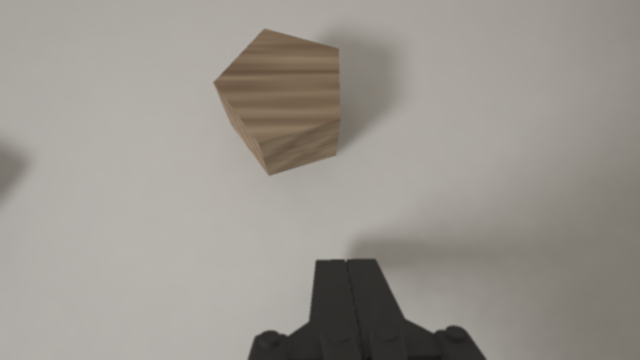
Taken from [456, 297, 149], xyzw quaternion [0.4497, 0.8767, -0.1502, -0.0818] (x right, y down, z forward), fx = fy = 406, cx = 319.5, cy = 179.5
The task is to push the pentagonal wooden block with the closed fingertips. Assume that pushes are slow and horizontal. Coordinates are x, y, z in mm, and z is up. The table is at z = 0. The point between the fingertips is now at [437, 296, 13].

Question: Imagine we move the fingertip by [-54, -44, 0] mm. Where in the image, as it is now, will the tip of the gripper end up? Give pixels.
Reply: [330, 90]

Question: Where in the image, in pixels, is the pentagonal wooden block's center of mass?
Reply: [286, 105]

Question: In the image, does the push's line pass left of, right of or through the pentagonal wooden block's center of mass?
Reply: Right of it

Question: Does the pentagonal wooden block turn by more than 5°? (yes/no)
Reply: yes
